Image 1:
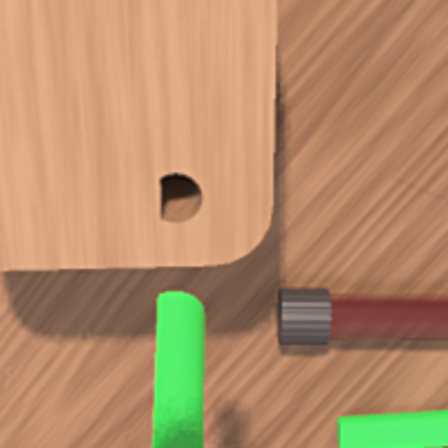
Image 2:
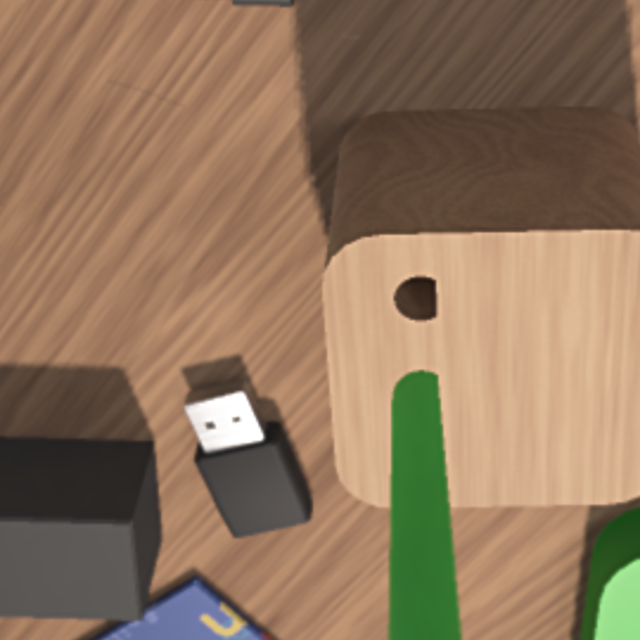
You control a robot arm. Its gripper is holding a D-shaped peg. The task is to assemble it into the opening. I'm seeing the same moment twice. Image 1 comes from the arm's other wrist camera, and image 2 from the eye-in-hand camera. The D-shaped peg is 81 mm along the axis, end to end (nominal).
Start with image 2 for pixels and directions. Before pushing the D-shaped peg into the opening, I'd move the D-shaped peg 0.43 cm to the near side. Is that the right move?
No. That move goes the wrong way. Tilt the D-shaped peg's tail end 18° to the far side, pivoting on its tip. Shift the D-shaped peg 0.43 cm to the far side. Then push it straight in.
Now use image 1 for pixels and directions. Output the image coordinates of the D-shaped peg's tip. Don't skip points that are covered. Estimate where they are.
[175, 313]
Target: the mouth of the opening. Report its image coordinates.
[175, 198]
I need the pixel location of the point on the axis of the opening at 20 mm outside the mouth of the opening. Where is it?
[176, 253]
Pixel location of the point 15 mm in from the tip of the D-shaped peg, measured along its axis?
[173, 402]
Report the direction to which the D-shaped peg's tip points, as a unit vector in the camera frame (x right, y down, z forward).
[0.02, -0.74, 0.68]
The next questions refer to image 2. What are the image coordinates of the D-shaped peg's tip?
[421, 398]
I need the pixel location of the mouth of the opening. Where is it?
[420, 298]
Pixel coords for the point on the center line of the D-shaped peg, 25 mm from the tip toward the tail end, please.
[425, 480]
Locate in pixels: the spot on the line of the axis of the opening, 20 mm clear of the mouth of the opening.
[420, 383]
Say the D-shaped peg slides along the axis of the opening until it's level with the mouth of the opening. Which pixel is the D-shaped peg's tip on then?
[422, 273]
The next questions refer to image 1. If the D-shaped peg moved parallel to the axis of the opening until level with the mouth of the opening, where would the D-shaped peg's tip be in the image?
[174, 225]
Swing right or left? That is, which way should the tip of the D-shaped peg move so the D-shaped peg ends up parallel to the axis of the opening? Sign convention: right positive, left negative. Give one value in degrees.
-1
